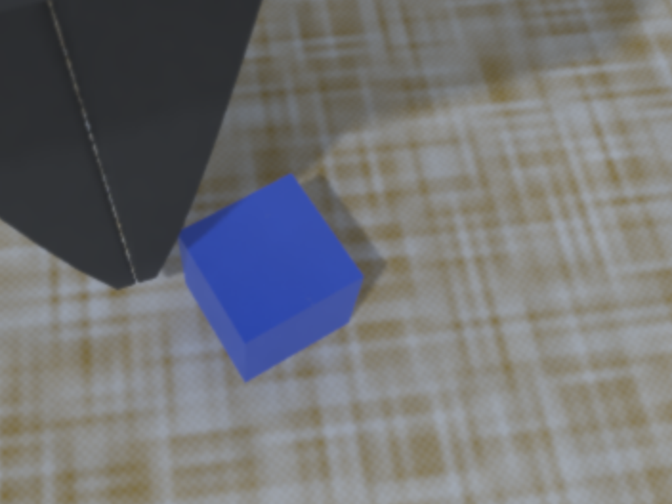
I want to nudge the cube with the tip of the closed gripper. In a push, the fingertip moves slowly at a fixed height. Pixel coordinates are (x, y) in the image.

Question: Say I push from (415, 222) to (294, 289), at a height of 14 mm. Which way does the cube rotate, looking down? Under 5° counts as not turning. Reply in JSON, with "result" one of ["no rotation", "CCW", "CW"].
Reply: {"result": "CW"}

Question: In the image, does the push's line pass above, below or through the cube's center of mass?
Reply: Below it

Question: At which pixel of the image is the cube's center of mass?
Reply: (267, 280)

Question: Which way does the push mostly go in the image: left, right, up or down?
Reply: left
